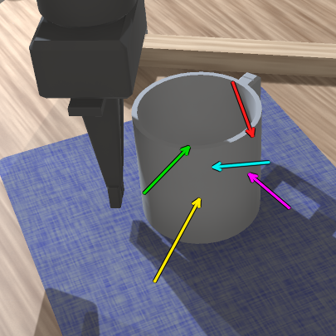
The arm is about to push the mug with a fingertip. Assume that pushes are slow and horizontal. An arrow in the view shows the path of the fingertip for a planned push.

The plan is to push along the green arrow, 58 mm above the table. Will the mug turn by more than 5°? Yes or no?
No
